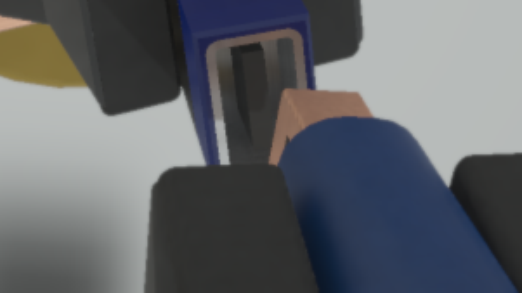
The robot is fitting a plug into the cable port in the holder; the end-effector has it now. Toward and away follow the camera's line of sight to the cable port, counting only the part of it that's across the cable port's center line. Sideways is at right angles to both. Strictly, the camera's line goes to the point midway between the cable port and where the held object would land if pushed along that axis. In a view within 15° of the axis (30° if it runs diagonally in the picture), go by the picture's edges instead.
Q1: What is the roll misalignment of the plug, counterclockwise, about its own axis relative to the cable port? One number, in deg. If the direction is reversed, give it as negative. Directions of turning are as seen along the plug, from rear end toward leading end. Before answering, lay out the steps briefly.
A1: Across its leading end, its midline runs from (269, 153) to (345, 156)
Matched to the cable port, that would run from (269, 161) to (346, 147)
So it's rolled about 15° clockwise
Answer: -15
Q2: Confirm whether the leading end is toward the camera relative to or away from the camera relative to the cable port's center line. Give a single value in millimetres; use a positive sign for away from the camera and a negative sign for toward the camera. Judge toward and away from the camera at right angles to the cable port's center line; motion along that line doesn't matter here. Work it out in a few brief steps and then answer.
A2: Leading end at (307, 154), cable port at (260, 105)
Gap along the axis ≈ 6.3 mm
Pushed straight in, it lands at (287, 110)
Its miss has a component of 13.9 px away from the camera
Scale that way ≈ 9.77 px/mm
Offset = 13.9 / 9.77 = 1.4 mm
Answer: 1.4
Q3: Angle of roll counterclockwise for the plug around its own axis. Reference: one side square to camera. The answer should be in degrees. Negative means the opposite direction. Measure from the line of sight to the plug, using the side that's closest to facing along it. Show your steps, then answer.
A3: Across its leading end, its midline runs from (269, 153) to (345, 156)
Square to the camera, that would run from (271, 170) to (343, 138)
So it's rolled about 32° clockwise
Answer: -32
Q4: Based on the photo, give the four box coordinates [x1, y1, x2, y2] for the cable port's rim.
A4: [214, 35, 305, 172]
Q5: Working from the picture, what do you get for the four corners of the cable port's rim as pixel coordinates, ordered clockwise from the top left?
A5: (214, 49), (292, 35), (305, 160), (230, 172)
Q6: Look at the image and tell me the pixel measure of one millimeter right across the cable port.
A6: 11.6
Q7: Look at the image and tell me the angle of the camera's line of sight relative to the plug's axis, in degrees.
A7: 39°
